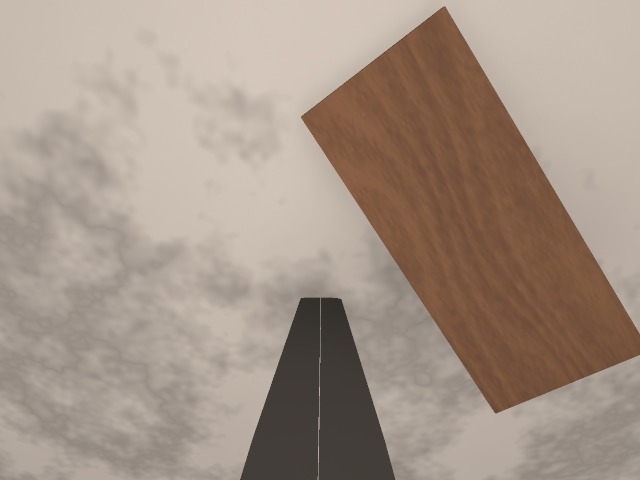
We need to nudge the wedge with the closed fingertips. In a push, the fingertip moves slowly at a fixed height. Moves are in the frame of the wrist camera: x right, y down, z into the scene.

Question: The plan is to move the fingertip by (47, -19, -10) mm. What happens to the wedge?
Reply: It slides along with almost no turn.
